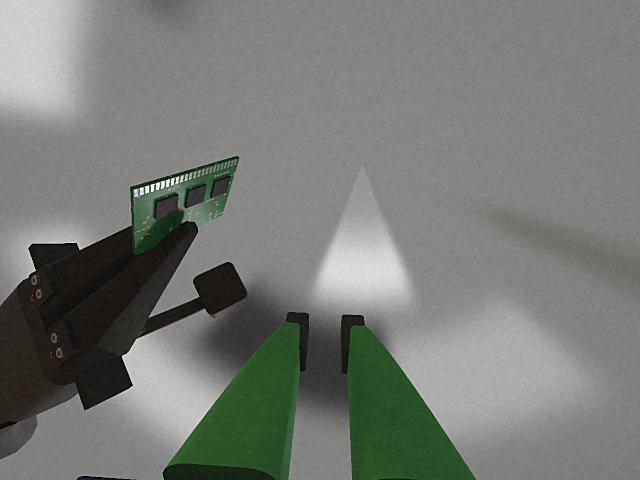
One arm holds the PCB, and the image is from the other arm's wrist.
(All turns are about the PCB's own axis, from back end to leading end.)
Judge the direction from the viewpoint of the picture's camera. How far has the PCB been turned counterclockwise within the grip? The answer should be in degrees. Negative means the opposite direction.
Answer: 13

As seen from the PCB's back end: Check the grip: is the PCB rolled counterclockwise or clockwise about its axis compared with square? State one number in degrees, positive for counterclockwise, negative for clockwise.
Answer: -13

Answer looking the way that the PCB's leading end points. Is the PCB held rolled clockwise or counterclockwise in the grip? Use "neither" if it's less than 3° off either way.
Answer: clockwise
